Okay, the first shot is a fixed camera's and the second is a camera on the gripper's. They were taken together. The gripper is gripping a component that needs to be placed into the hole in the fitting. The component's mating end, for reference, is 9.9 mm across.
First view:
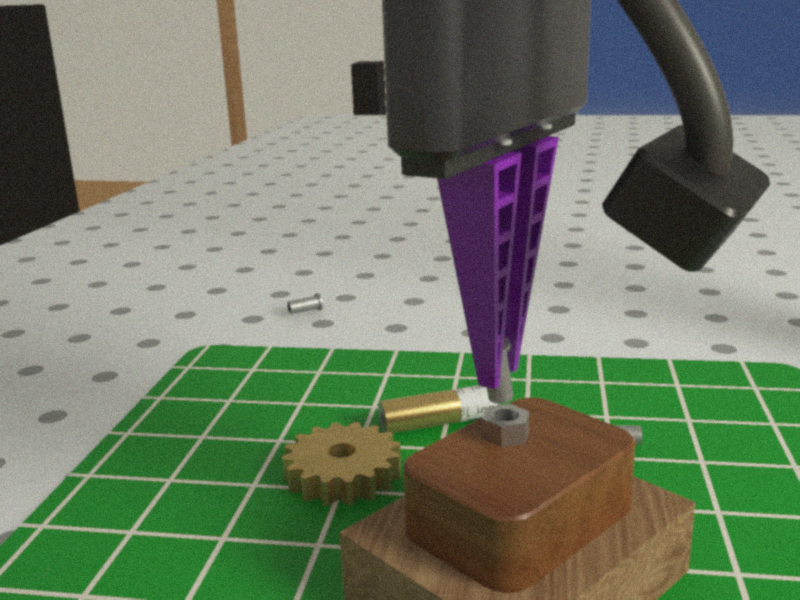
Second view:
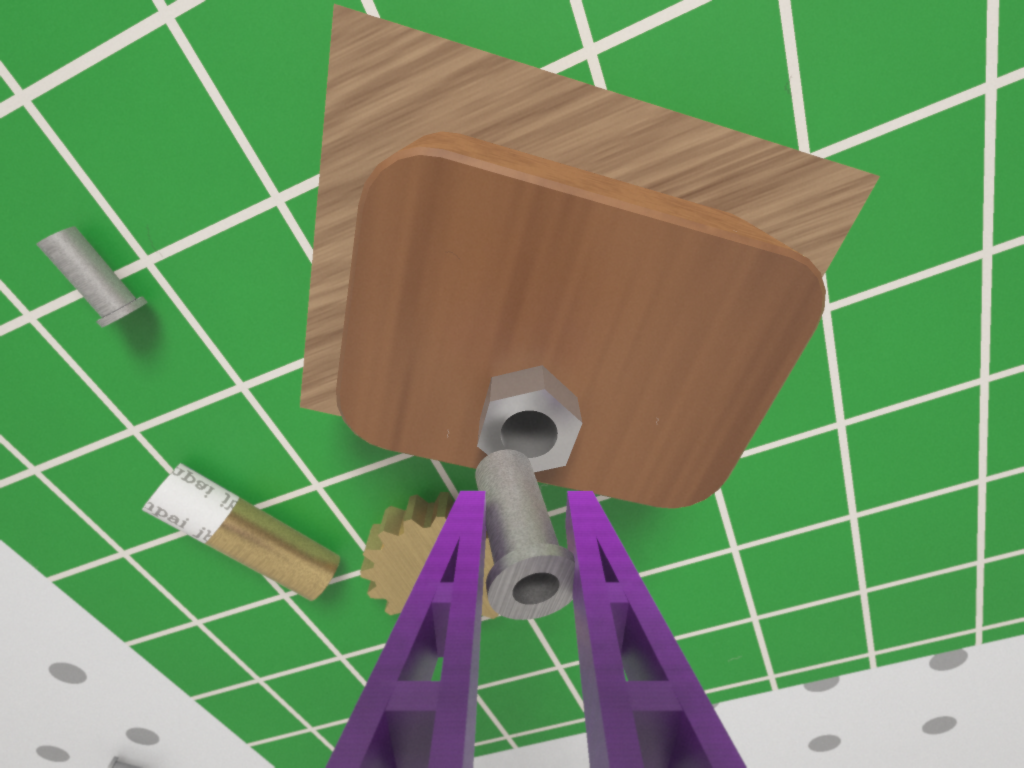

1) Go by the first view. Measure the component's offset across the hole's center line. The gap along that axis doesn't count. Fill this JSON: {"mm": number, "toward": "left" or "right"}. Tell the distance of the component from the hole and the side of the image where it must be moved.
{"mm": 2.1, "toward": "right"}

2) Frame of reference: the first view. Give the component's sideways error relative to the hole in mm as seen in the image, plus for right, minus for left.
-2.1 mm

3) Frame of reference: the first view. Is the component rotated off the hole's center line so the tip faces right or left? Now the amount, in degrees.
Right, 7.8°

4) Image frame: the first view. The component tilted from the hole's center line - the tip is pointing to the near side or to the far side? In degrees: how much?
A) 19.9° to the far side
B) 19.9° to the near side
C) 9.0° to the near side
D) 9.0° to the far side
D

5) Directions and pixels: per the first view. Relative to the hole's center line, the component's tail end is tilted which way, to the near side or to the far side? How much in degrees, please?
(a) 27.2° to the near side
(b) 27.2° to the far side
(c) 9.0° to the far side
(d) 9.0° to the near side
d

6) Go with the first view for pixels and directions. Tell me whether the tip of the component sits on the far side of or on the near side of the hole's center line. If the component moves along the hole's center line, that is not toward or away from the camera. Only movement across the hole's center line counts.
Far side

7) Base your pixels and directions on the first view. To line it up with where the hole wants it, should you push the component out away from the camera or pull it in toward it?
Pull in
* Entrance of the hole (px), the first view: (505, 414)
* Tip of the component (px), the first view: (500, 396)
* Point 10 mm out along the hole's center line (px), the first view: (506, 391)
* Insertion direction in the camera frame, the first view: [0.04, 0.94, 0.35]
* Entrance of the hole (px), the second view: (529, 434)
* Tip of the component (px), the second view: (503, 472)
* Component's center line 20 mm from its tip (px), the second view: (528, 562)
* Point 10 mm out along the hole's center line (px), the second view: (530, 469)
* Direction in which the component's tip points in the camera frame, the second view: [-0.20, -0.54, 0.82]
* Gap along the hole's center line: 5.1 mm
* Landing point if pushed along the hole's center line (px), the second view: (504, 454)
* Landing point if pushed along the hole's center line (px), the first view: (500, 407)

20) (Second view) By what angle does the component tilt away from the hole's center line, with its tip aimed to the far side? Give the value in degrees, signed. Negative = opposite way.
-3.5

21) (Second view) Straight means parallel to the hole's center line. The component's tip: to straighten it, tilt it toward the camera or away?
Away, by 3.5°.
